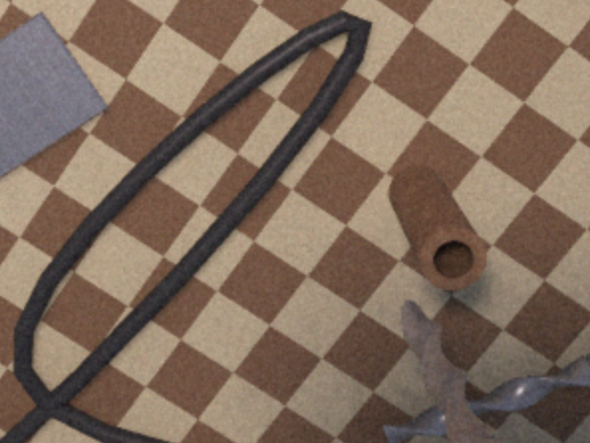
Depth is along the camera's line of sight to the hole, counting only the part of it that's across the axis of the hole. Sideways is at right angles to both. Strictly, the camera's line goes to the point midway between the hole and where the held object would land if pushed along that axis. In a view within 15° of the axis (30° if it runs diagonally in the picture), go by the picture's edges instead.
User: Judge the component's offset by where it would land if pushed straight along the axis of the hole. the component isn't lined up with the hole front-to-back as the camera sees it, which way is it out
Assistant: back, away from the camera
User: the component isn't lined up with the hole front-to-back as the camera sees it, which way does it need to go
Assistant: forward, toward the camera
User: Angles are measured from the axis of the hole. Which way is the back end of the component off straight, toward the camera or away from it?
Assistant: Away from the camera, by 3°.
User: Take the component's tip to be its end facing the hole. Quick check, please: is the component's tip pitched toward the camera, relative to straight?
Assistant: Yes
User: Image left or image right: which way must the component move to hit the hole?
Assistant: Image right
